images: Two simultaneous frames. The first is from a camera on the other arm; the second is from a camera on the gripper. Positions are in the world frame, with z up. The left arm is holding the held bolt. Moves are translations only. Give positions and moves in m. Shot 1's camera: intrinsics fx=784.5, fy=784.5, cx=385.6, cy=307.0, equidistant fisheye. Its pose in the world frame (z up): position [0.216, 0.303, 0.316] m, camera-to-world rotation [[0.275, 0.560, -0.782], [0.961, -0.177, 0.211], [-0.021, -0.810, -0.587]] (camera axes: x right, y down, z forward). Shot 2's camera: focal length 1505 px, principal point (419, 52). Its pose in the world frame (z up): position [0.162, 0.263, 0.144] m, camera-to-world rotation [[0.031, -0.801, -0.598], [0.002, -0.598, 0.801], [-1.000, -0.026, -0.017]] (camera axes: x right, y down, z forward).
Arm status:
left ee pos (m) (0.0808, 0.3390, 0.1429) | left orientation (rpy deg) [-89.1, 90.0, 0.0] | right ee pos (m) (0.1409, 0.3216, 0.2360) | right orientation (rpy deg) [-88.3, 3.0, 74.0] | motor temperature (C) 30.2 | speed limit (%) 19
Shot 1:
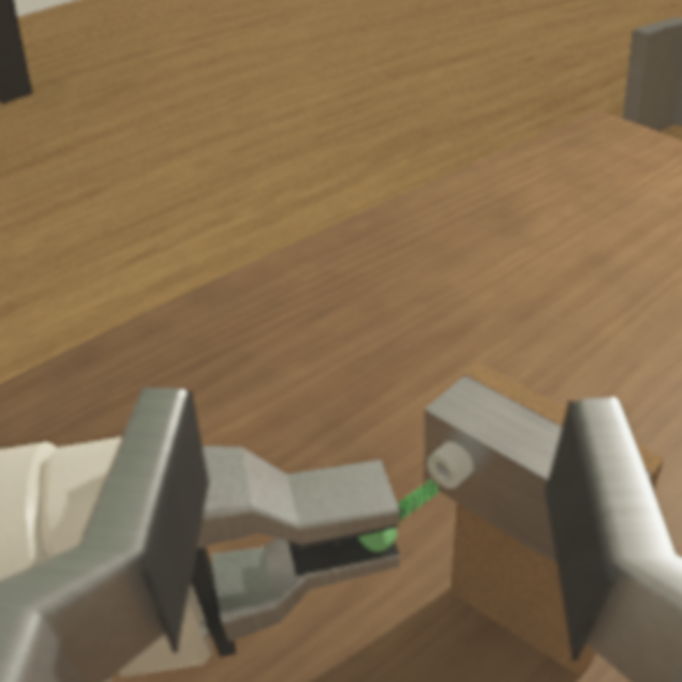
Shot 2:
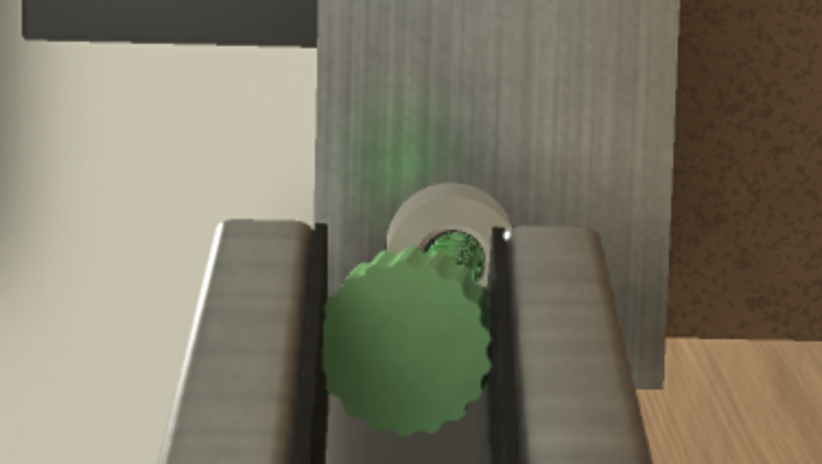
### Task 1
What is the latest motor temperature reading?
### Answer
30.2 C

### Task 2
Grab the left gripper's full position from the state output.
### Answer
(0.0808, 0.3390, 0.1429)
